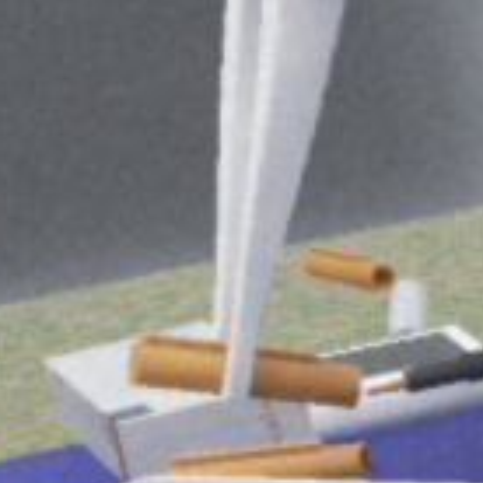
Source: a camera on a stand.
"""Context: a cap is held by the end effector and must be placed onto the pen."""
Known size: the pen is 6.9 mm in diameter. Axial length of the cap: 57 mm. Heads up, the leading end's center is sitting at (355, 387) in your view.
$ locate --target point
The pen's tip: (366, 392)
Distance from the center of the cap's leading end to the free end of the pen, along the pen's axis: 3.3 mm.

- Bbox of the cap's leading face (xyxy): [347, 366, 363, 409]
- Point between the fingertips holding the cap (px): (225, 398)
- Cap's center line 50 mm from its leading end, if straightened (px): (161, 435)
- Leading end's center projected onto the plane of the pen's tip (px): (367, 384)

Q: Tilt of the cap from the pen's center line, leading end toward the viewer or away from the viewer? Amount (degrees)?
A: Away, 9°

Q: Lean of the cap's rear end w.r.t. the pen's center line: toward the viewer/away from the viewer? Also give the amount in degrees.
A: Toward, 9°

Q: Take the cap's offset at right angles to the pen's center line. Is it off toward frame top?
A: Yes

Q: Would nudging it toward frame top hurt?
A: Yes

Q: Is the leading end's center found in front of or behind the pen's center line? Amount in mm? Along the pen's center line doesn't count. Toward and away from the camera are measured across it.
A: Hard to tell from this view: somewhere between 6 mm in front and 11 mm behind. I'd look again from closer, or from another side.
